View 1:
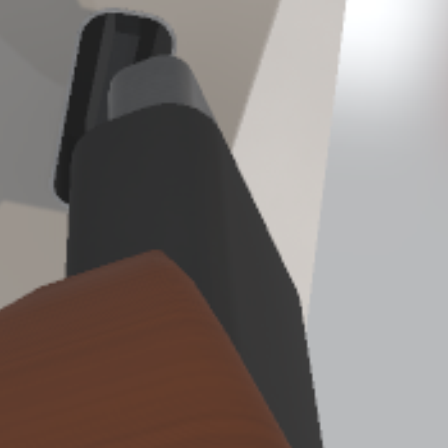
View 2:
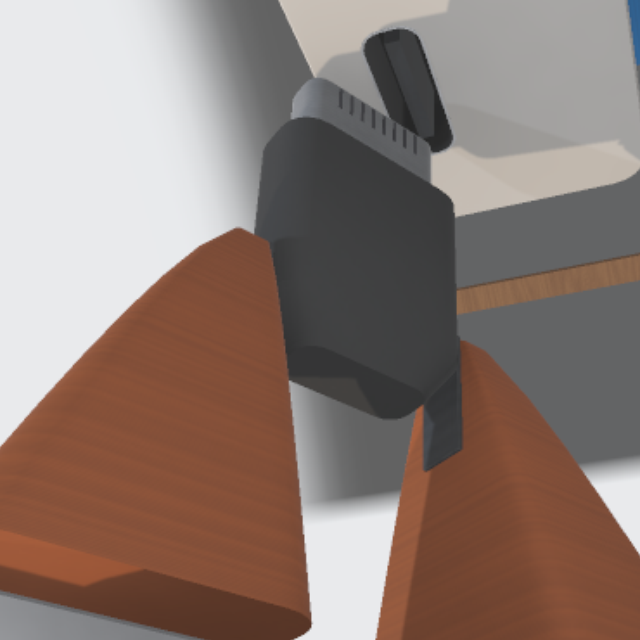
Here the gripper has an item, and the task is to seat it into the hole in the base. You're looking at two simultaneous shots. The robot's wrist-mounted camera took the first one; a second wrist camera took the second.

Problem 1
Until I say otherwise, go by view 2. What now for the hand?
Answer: Roll the item 35° clockwise, as seen from its tail end. Shift the item 6.1 mm to the right and 2.4 mm nearer to the camera. Then guide it straight in.
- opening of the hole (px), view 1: (109, 119)
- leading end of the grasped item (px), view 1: (187, 153)
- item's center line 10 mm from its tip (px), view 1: (192, 233)
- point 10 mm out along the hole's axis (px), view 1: (108, 195)
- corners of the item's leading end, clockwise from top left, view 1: (99, 75), (180, 44), (264, 222), (192, 245)
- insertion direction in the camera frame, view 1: [0.00, -0.71, 0.70]
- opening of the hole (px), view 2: (410, 96)
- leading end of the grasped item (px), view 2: (363, 126)
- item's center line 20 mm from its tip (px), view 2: (359, 239)
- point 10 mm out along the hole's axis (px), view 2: (410, 149)
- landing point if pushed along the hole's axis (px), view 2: (364, 109)
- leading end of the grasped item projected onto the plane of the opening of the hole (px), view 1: (185, 128)
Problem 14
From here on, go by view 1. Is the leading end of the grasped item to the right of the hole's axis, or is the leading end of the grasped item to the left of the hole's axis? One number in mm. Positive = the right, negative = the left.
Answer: 6.5
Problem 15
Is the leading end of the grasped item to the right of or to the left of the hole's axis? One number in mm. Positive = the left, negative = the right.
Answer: -6.5
